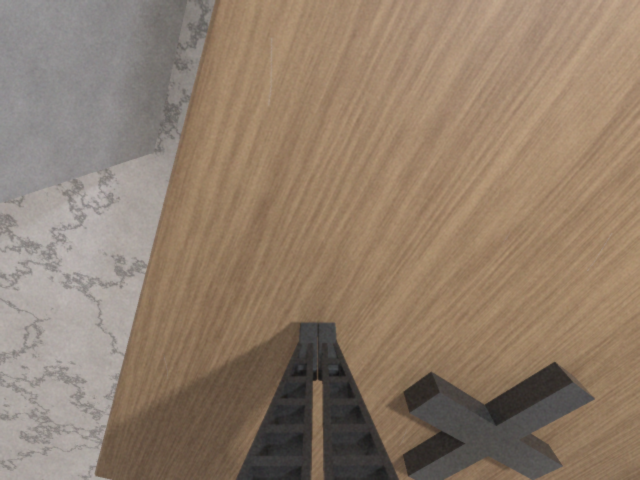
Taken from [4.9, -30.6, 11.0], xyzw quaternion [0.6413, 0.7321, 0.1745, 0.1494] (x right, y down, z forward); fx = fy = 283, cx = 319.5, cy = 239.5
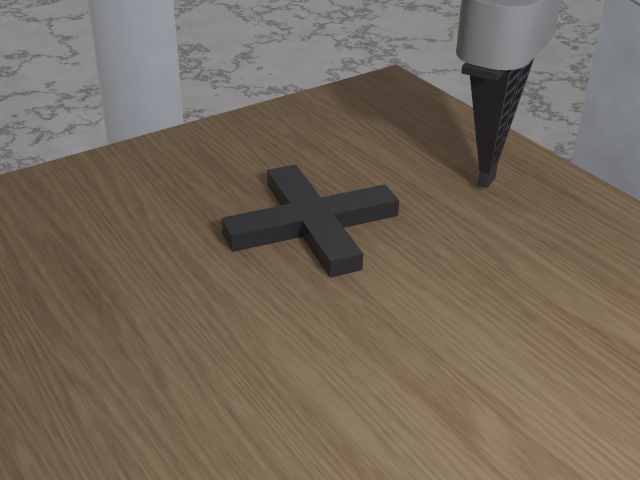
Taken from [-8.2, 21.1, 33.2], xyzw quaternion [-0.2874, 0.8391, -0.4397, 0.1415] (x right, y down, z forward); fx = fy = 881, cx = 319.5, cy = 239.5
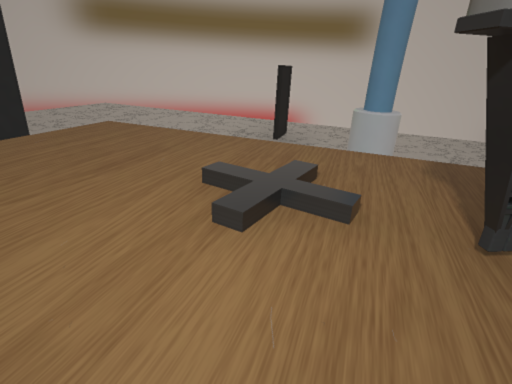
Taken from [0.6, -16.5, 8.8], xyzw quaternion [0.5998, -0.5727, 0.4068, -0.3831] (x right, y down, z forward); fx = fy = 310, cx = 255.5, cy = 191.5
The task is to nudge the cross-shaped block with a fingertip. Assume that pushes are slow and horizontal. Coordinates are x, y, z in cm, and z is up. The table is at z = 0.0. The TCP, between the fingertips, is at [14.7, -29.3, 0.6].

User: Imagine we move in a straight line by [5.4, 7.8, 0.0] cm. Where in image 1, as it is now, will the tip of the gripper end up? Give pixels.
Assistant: [438, 409]

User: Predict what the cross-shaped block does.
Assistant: It slides along with almost no turn.

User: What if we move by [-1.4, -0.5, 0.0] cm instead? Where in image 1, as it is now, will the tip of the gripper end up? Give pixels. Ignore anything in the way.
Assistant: [310, 303]
